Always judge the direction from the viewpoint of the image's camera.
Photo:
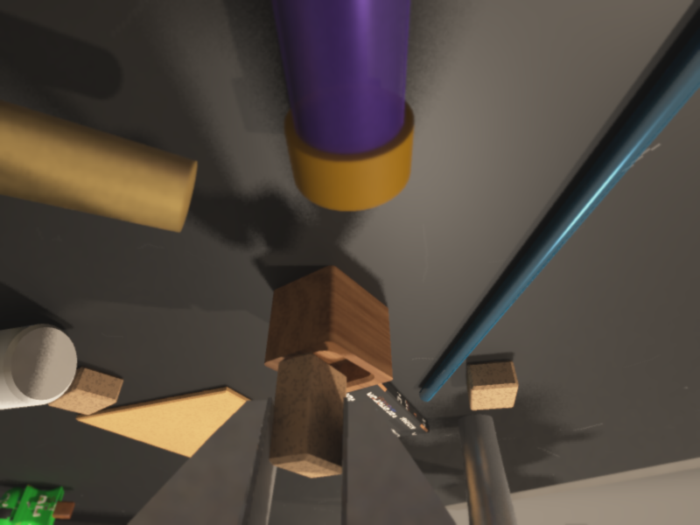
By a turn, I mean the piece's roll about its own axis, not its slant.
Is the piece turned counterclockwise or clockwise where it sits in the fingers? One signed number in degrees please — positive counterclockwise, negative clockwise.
29.6
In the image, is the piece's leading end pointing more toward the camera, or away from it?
Away
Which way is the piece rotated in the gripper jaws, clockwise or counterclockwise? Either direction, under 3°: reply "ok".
Counterclockwise
